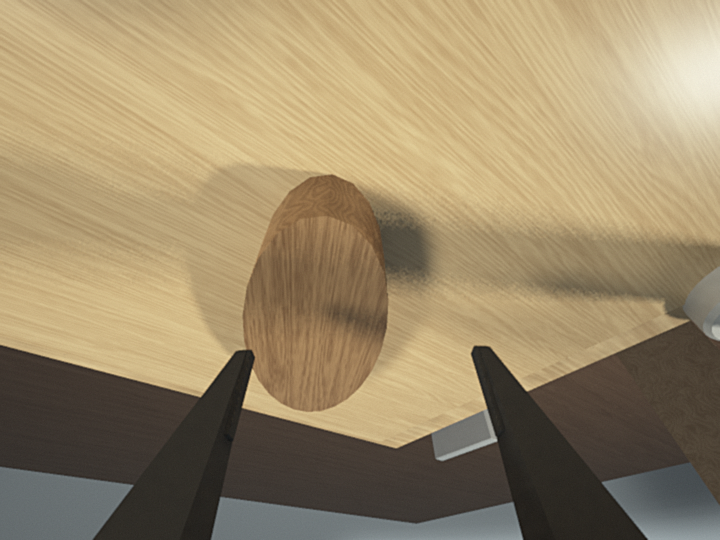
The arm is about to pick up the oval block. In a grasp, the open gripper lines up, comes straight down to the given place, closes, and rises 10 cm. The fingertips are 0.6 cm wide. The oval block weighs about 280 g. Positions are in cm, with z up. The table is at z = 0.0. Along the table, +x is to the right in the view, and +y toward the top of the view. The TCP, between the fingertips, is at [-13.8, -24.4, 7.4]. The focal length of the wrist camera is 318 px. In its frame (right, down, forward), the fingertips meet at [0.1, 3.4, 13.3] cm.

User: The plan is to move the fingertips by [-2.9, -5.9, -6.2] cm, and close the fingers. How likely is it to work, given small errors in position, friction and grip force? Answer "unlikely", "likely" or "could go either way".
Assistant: likely
